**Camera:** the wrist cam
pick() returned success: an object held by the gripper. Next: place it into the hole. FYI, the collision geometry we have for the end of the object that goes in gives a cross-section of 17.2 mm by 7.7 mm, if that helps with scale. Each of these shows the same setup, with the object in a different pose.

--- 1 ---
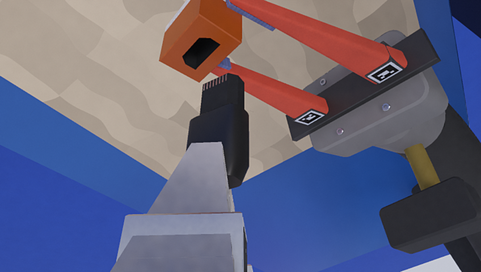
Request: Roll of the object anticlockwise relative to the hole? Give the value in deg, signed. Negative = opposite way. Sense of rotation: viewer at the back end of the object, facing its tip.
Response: -18.2
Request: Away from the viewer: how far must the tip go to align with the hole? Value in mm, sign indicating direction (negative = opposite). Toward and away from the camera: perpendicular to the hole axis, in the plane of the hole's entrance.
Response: -4.4
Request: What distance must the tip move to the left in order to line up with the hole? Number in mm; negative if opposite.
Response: 9.7
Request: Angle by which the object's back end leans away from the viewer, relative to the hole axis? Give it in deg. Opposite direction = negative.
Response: -0.9
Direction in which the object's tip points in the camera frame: [0.01, -0.82, 0.58]

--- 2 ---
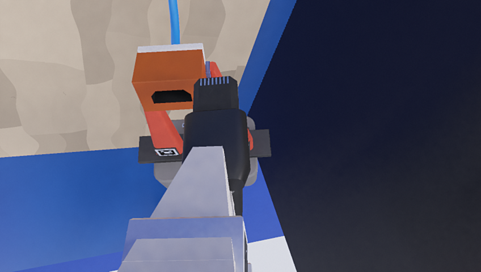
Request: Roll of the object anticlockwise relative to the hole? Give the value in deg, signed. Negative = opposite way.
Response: 2.2
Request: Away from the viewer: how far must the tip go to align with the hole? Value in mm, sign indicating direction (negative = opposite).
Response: 19.0
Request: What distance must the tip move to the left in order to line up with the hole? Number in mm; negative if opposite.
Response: 18.1
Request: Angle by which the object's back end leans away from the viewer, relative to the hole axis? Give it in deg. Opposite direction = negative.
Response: -0.4
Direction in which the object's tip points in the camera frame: [-0.05, -0.83, 0.56]

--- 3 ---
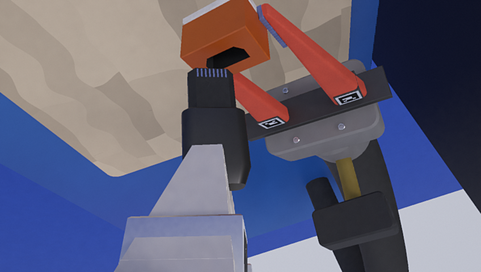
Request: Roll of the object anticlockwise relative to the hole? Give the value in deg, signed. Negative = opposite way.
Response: -40.6
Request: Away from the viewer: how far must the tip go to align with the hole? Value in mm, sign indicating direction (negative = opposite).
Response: 1.1
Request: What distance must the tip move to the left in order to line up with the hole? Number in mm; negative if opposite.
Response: -5.9
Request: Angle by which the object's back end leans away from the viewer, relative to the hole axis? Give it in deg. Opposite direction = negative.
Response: 5.8
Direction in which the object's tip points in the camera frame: [-0.09, -0.91, 0.41]

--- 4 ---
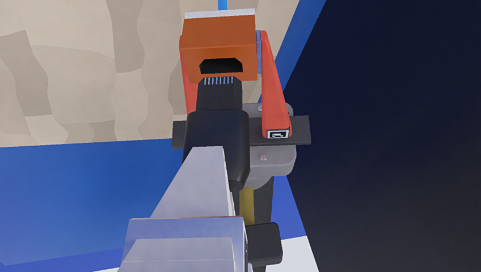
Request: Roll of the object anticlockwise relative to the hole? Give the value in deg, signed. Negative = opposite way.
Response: 0.0
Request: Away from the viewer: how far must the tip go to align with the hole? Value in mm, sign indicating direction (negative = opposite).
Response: 0.0
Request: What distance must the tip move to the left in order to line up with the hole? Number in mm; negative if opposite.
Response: 0.0
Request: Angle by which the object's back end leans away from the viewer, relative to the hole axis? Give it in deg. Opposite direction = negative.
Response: 0.0
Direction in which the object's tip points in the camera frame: [0.00, -0.83, 0.55]
